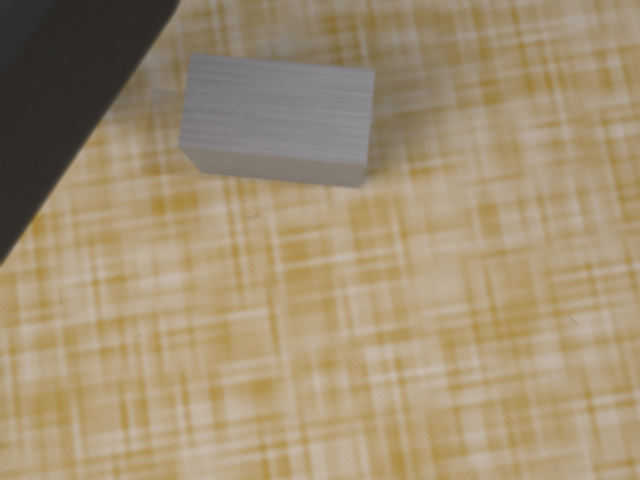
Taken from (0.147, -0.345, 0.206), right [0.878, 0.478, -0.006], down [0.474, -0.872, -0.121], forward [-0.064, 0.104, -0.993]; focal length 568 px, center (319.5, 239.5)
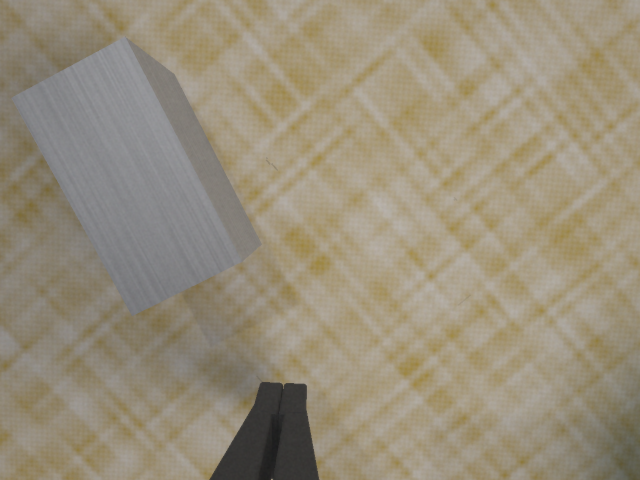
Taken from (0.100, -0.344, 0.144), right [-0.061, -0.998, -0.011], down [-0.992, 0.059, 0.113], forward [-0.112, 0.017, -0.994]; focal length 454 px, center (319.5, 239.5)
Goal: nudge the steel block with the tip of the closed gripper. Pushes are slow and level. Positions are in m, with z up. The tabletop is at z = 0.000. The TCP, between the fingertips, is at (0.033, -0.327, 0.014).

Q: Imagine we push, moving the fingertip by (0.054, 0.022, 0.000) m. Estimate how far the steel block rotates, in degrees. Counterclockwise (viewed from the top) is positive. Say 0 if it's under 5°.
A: 0
